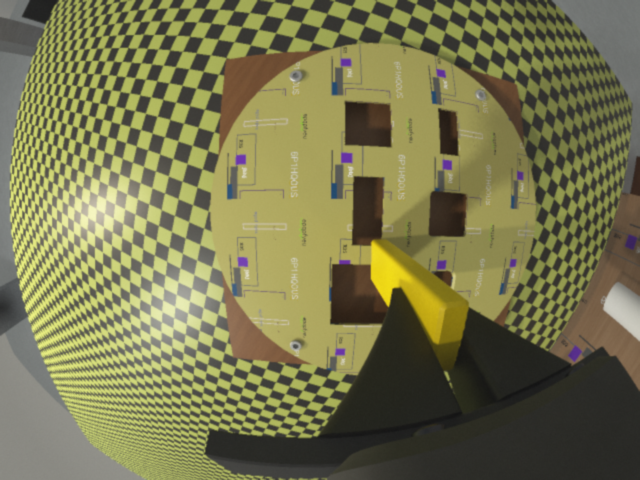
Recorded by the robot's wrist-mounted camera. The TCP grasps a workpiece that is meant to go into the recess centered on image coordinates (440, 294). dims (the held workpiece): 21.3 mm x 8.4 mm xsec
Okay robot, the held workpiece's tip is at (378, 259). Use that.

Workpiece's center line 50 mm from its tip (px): (415, 301)
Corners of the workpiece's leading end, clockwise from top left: (373, 241), (385, 240), (384, 277), (372, 278)
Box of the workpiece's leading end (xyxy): [372, 240, 385, 278]
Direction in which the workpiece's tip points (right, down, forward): [-0.01, -0.19, 0.98]
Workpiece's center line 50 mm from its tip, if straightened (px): (407, 298)
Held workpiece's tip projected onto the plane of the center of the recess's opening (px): (378, 259)
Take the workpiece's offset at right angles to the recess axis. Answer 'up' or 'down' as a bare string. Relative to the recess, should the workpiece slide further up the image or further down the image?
down
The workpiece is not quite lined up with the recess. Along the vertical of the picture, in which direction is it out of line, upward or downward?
Upward
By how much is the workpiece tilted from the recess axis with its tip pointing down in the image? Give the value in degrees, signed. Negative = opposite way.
-1
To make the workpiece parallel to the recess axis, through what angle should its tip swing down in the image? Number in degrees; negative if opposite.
1
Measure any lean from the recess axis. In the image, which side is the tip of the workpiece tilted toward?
Left
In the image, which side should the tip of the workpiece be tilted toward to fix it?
Right
